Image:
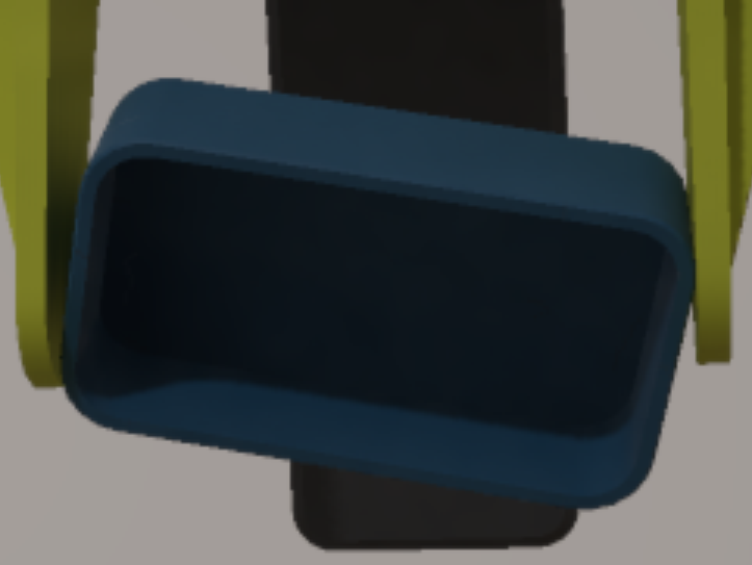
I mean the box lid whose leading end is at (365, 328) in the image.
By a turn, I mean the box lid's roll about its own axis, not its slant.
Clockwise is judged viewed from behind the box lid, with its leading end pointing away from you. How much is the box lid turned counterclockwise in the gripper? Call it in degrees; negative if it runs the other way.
13
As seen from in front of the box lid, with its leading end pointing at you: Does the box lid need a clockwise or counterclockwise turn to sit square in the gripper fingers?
counterclockwise
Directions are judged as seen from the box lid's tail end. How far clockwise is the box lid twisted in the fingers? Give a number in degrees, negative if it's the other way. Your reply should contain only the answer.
-13
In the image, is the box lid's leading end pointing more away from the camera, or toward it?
toward
